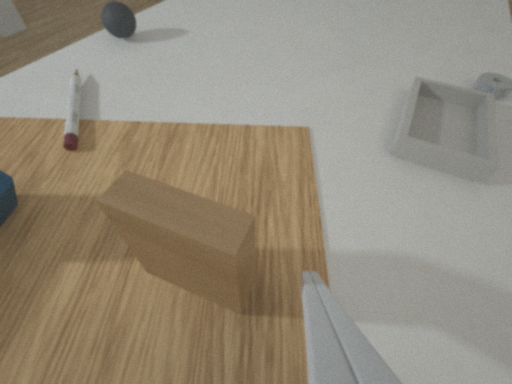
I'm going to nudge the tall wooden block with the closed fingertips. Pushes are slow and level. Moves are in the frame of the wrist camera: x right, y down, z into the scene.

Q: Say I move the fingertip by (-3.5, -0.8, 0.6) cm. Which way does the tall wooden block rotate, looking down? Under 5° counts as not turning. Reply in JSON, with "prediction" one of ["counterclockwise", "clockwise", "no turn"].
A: {"prediction": "no turn"}

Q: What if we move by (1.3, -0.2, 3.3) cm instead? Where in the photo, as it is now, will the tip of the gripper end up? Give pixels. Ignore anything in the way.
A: (318, 260)
